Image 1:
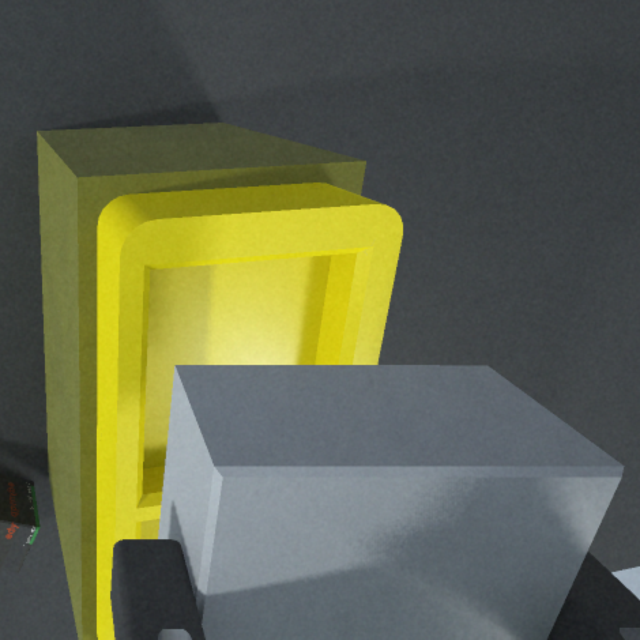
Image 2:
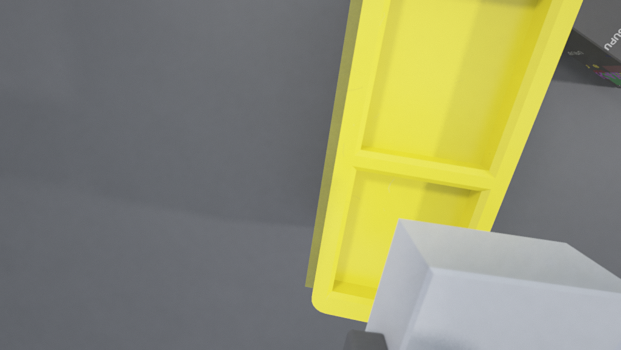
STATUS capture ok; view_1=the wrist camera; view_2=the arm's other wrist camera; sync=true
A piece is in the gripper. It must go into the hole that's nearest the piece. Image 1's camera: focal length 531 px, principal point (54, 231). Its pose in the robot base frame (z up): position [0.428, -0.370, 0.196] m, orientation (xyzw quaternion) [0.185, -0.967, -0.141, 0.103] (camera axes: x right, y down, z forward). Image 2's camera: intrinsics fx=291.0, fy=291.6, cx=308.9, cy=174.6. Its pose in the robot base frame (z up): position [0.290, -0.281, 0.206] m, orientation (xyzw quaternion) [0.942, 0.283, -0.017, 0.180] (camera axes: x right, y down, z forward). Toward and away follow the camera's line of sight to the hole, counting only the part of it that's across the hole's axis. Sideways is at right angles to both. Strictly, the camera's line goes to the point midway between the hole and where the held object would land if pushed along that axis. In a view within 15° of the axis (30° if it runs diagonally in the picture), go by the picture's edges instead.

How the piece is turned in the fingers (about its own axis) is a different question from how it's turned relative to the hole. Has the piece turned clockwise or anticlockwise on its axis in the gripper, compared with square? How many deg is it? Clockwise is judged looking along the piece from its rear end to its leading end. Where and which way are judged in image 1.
0°

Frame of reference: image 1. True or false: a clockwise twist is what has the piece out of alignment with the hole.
True

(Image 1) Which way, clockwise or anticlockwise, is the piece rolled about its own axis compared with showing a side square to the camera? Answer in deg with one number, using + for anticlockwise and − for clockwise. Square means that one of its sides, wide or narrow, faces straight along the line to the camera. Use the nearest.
-30

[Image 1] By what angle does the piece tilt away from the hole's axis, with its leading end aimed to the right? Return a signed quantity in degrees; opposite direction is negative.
7

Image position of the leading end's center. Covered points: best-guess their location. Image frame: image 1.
(297, 512)

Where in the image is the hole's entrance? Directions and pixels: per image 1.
(248, 384)

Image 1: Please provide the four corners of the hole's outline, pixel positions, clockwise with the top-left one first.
(153, 273), (363, 255), (325, 475), (144, 501)

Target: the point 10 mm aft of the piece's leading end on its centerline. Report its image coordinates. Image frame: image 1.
(326, 567)

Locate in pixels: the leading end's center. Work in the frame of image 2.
(447, 314)

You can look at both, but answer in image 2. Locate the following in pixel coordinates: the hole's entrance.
(400, 248)

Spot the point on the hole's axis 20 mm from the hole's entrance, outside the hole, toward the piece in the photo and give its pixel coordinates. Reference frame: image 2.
(409, 281)

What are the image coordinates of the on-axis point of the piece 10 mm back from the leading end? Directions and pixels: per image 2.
(464, 343)

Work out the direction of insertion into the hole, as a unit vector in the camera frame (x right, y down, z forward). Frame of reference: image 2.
[0.13, -0.33, 0.93]

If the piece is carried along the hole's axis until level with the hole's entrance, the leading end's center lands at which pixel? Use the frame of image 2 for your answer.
(421, 250)

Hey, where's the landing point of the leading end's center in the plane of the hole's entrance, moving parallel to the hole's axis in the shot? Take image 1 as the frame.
(212, 393)

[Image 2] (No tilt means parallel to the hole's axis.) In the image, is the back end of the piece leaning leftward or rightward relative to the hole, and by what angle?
Rightward, 7°

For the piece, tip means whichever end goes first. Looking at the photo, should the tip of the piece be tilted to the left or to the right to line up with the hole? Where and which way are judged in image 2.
To the right.
